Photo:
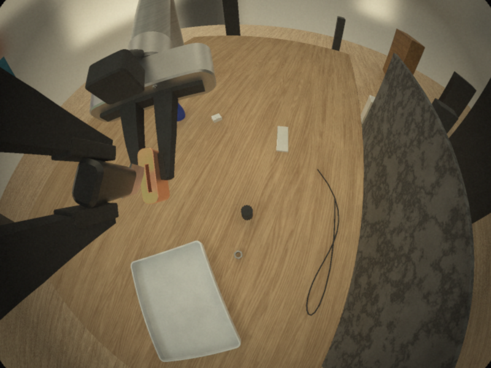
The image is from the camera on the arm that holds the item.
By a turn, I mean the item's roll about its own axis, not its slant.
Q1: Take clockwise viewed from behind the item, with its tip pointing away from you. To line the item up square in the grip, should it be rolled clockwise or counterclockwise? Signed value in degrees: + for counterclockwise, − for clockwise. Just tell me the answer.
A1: 19.8
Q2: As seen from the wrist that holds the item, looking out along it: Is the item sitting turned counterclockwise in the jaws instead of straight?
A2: no
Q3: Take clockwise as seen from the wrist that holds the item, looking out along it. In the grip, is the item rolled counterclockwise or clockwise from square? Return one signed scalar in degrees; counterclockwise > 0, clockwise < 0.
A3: -19.8
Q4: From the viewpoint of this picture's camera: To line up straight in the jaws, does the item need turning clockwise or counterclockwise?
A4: counterclockwise
